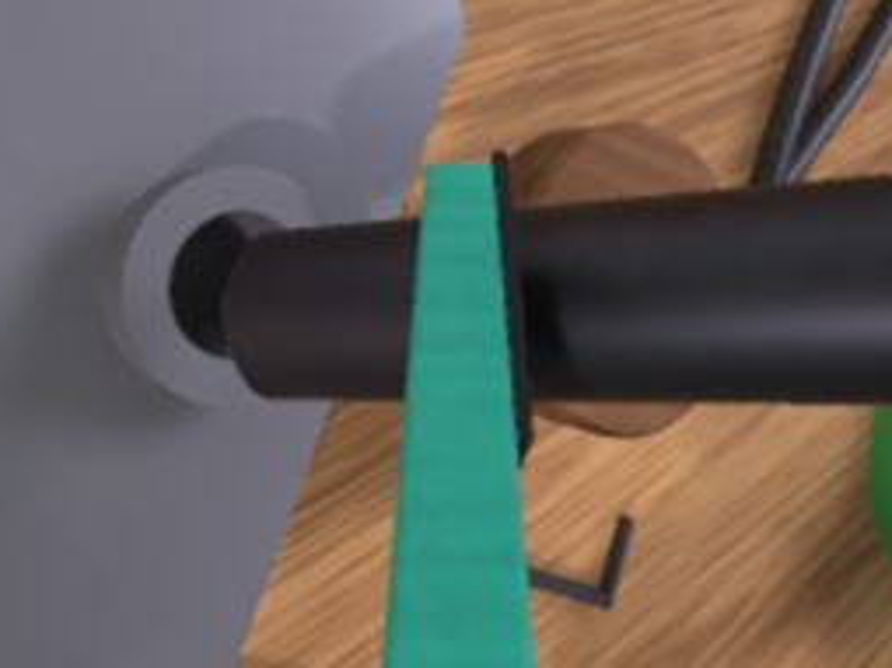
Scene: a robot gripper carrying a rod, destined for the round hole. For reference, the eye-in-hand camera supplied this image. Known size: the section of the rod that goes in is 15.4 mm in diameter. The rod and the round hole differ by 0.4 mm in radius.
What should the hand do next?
Tilt the rod's rear end 12 degrees down in the image and 29 degrees toward the camera, pivoting on its leading end. Shift the rod 2.5 mm up in the image and 3.7 mm away from the camera. Then slide it straight in.
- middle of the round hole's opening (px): (241, 285)
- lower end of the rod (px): (259, 315)
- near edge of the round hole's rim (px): (170, 269)
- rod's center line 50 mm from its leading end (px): (859, 289)
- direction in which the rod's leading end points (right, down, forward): [-0.87, 0.11, 0.47]
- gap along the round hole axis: 14.3 mm
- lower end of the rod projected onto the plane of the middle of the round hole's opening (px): (204, 301)
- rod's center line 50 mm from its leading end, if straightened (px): (683, 420)
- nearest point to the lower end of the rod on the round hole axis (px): (299, 296)
